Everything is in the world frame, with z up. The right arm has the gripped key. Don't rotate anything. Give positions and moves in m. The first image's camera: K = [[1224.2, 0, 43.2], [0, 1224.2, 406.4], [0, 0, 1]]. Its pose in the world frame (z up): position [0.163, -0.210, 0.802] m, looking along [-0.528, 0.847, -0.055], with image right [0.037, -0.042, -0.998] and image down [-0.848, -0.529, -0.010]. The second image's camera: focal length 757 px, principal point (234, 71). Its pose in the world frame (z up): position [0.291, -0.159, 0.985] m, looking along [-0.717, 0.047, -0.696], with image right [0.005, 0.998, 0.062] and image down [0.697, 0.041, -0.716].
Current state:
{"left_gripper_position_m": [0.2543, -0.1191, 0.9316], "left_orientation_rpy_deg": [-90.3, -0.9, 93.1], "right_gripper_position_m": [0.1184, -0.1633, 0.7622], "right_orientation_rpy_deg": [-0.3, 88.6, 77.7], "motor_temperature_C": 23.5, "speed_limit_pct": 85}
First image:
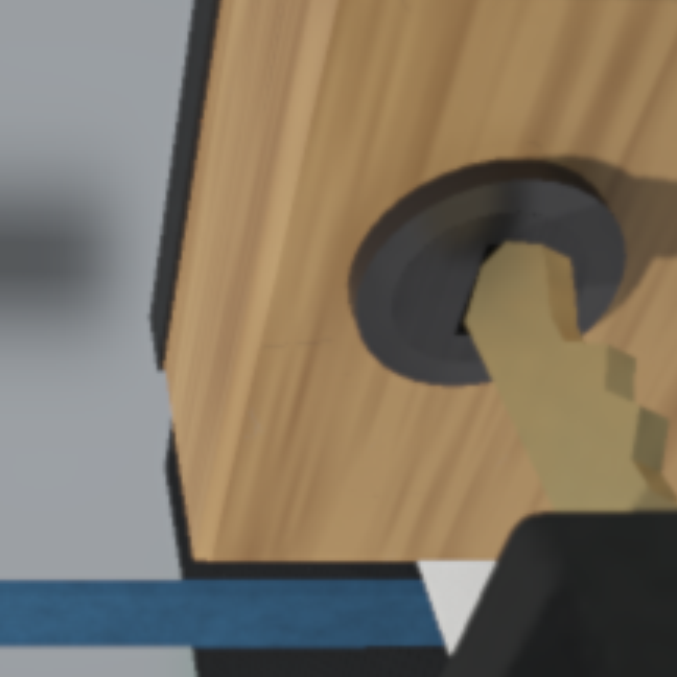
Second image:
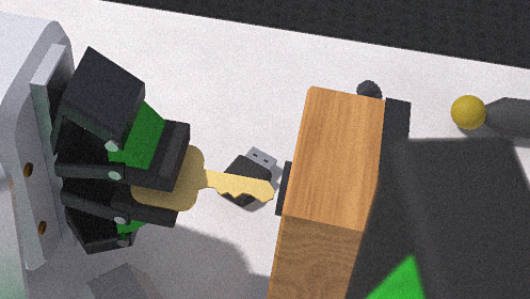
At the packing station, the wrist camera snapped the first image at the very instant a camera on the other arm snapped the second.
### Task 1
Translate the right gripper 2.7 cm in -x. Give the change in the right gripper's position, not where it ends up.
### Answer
[-0.0270, 0.0000, 0.0000]
